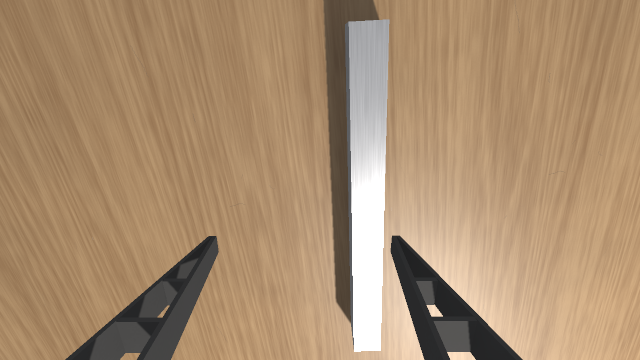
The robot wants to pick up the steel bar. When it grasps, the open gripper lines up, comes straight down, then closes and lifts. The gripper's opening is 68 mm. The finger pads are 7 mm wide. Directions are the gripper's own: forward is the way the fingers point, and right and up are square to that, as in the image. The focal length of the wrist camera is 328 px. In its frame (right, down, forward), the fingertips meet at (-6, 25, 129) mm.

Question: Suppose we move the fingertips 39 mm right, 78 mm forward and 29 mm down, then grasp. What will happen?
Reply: It's held firmly, and lifts cleanly.
